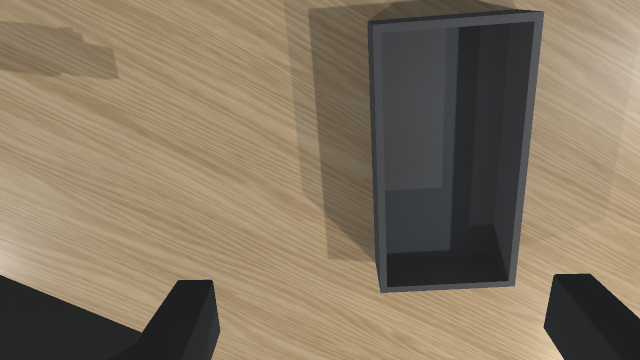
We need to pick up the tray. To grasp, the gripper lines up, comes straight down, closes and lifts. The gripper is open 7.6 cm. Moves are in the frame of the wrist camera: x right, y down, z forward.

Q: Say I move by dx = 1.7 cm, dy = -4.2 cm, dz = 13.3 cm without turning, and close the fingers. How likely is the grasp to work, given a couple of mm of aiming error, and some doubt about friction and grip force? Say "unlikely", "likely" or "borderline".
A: borderline
